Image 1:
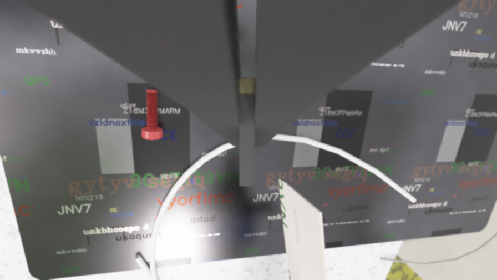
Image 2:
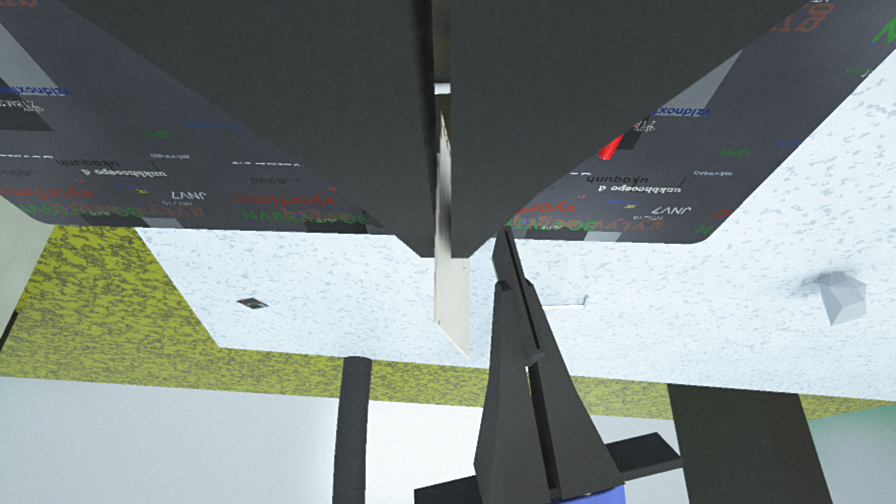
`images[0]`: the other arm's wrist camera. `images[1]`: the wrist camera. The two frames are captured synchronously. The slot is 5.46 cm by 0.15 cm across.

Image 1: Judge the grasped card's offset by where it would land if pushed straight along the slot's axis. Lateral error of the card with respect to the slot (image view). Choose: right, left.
Right

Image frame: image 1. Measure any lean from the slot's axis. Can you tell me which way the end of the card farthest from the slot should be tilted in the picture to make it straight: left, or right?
Left

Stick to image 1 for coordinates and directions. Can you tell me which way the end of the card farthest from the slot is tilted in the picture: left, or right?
Right

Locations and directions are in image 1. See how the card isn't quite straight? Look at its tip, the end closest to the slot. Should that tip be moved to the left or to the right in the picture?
Right
